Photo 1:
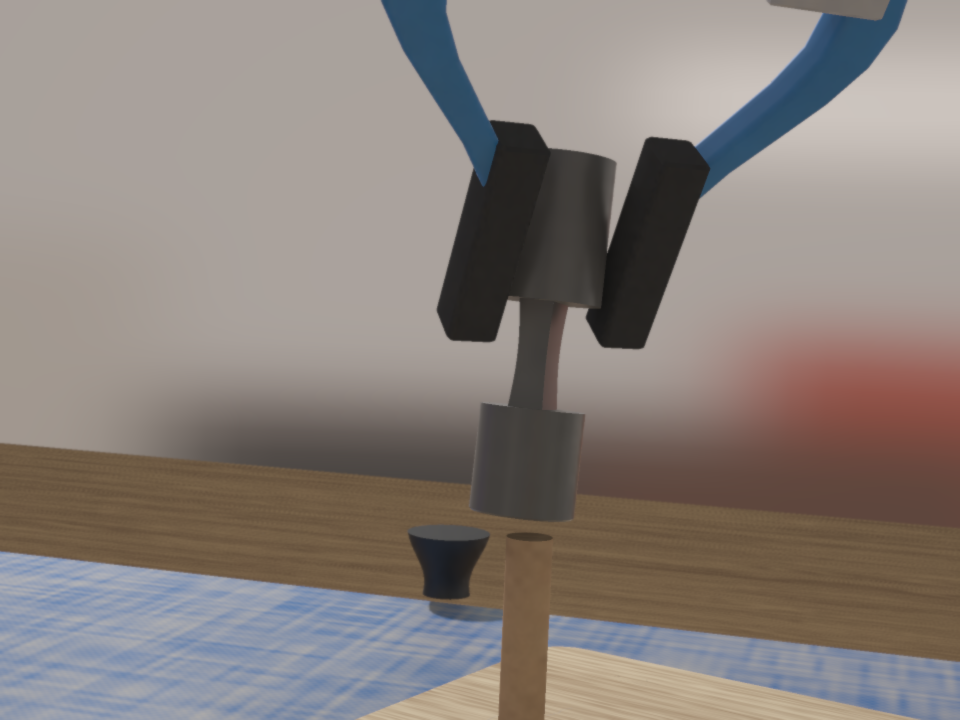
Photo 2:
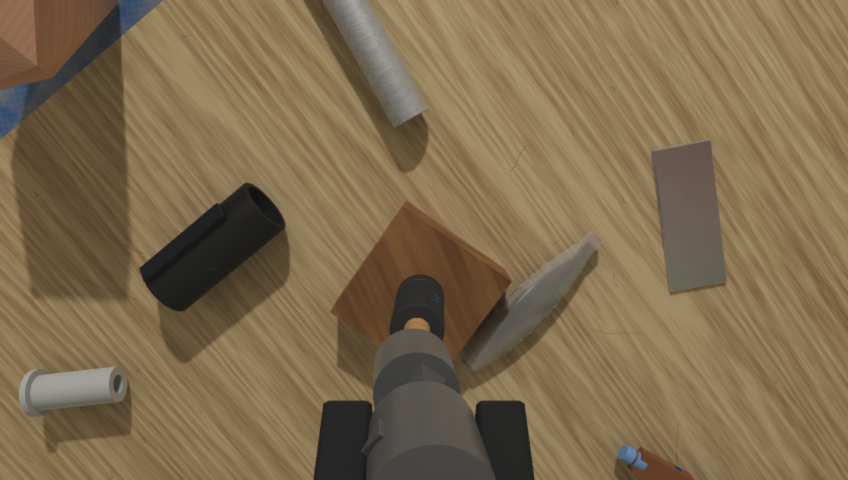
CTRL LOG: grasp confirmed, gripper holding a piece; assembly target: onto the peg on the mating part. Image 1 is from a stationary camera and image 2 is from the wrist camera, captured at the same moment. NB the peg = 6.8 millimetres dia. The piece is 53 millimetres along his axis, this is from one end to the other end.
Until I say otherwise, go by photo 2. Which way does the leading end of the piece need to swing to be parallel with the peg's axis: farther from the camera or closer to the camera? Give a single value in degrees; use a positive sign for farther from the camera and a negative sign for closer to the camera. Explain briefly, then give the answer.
Leading end at (412, 365)
30 mm back along its center line: (421, 428)
If it were straight, that would be at (405, 436)
The difference has a component of 8.4 px closer to the camera
At about 5.96 px/mm, that's 8.4 / 5.96 = 1.4 mm
Its tail end leans asin(1.4 / 30) = 3° that way, so its leading end points farther from the camera
Answer: -3
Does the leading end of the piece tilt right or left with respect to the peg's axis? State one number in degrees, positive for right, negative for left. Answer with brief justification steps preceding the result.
Leading end at (412, 365)
30 mm back along its center line: (421, 428)
If it were straight, that would be at (405, 436)
The difference has a component of 15.5 px right
At about 6.4 px/mm, that's 15.5 / 6.4 = 2.4 mm
Its tail end leans asin(2.4 / 30) = 5° that way, so its leading end points left
Answer: -5
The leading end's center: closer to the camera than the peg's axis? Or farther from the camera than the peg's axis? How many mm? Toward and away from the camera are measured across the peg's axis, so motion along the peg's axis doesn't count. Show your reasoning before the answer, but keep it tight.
Photo 2: leading end at (412, 365), peg at (412, 380)
Photo 1: leading end at (521, 513), peg at (529, 536)
Let g be the gap along the axis, d the offset away from photo 2's camera, and s the offset to the right in photo 2
s ≈ -0.2 mm
In photo 2 it looks -2.9 mm out along the axis: 0.38 g + 0.92 d = -2.9
In photo 1 it looks 3.3 mm out along the axis: 0.98 g - 0.18 d + 0.05 s = 3.3
Solving: g = 2.6 mm, d = -4.2 mm
Answer: 4.2 mm closer
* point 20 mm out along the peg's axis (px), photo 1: (536, 399)
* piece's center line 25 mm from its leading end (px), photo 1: (539, 345)
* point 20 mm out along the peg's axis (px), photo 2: (408, 424)
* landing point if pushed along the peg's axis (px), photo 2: (413, 360)
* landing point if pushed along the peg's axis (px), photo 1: (520, 531)
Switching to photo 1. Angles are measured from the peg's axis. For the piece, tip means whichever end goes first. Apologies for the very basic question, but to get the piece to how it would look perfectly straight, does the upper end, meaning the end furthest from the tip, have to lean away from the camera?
No
